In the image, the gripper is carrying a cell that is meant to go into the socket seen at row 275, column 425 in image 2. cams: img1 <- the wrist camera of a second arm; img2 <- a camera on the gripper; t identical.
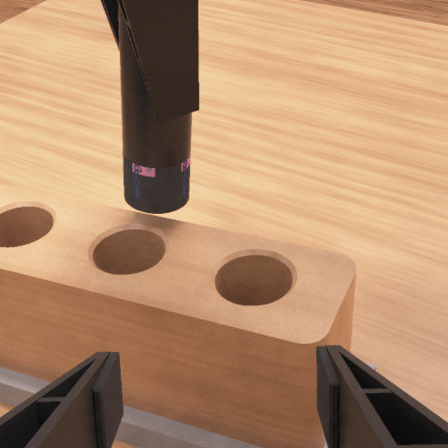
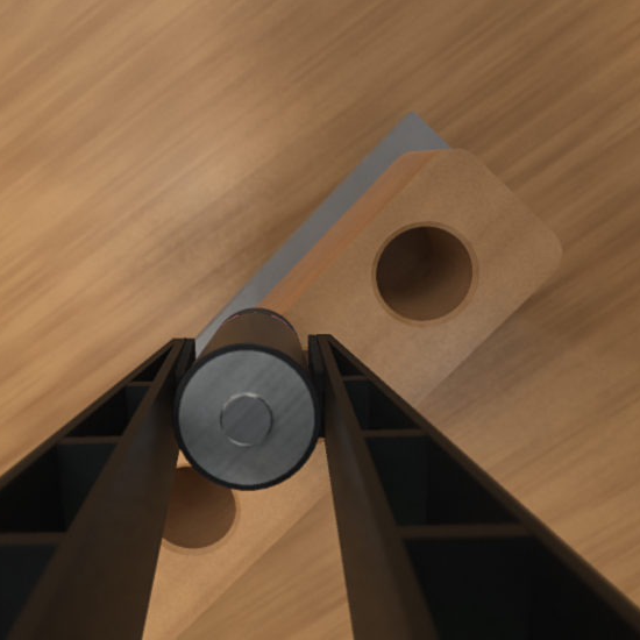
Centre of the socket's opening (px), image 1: x=253, y=276
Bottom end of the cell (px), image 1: x=156, y=196
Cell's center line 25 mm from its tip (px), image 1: x=156, y=125
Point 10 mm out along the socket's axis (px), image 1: x=252, y=249
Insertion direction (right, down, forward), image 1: [0.08, 0.74, 0.67]
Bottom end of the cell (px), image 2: x=256, y=351
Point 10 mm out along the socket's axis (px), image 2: x=434, y=281
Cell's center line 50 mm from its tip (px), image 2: x=250, y=391
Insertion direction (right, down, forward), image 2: [0.04, -0.18, 0.98]
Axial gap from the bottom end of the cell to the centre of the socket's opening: 8.2 mm
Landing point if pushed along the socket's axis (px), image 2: x=257, y=343
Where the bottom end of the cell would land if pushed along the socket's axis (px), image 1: x=159, y=217
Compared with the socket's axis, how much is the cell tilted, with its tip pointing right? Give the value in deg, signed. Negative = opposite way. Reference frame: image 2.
0
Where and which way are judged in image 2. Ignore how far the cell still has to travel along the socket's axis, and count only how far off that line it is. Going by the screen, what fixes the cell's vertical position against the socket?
Bring it higher
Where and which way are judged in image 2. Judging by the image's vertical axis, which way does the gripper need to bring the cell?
Up
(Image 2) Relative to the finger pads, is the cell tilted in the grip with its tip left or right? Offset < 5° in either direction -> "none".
none
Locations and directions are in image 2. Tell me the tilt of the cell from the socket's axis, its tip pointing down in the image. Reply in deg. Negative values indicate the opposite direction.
7
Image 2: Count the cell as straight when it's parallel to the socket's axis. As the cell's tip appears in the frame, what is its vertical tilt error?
Tip tilted down
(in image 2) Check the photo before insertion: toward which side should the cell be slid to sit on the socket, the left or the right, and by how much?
The right, 40.4 mm
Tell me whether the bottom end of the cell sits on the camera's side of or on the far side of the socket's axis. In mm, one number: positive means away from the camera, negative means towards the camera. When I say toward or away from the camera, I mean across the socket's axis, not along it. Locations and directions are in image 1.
34.6
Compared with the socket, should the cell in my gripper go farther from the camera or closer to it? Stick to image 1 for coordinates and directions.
It should go closer to the camera.
